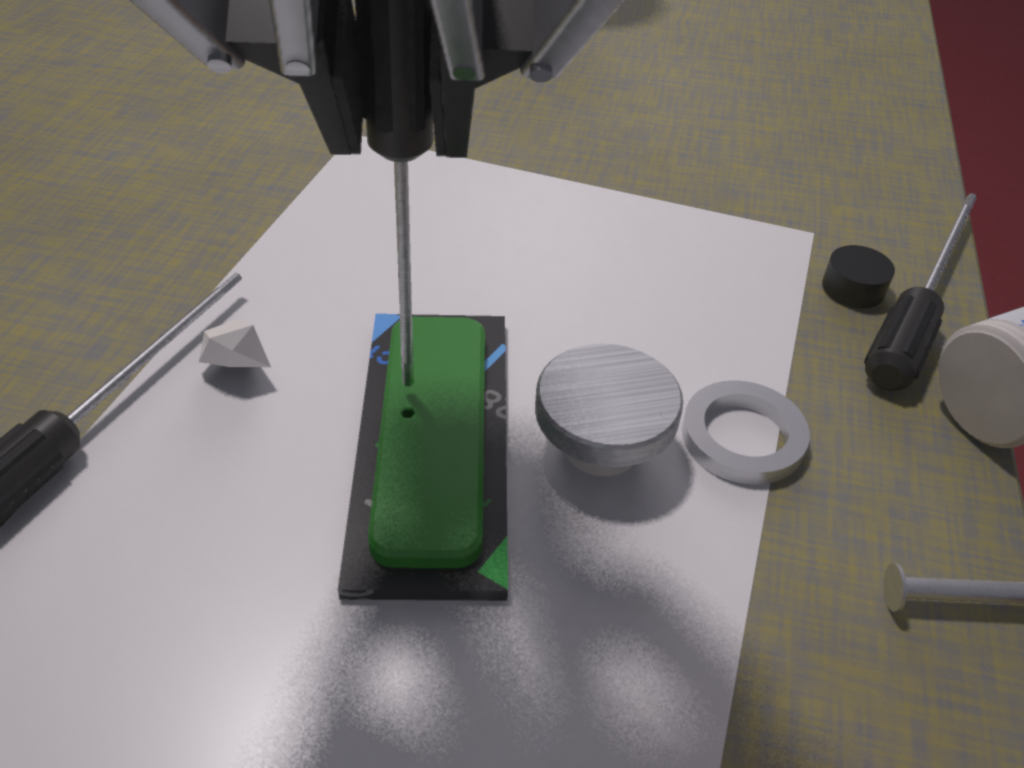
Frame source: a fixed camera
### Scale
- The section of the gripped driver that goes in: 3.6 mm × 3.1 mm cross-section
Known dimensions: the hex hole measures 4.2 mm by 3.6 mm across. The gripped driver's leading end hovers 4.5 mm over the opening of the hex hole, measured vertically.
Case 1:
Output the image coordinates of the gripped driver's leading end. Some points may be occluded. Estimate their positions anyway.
(408, 383)

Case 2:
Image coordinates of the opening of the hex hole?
(407, 412)

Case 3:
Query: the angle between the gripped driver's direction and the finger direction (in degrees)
30

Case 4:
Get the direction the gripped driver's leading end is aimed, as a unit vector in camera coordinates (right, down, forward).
[-0.06, 0.70, 0.71]

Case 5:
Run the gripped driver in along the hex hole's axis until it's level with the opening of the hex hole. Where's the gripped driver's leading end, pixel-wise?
(408, 393)

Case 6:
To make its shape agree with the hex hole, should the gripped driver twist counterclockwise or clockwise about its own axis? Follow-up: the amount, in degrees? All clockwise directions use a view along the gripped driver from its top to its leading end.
Unclear from this view: somewhere between 4° clockwise and 24° counterclockwise. I'd look again from closer, or from another side.

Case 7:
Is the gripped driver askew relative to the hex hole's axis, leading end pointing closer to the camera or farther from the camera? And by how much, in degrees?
0°

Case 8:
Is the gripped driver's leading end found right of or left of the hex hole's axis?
right

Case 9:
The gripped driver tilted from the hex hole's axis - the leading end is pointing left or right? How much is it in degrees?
1° left

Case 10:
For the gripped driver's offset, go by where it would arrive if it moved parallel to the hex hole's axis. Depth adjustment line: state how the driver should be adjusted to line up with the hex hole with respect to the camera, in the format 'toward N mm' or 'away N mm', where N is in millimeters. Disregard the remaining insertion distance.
toward 8.2 mm

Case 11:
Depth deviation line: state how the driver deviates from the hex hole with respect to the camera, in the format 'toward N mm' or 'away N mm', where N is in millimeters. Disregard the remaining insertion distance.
away 8.2 mm

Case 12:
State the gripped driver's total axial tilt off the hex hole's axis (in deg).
1
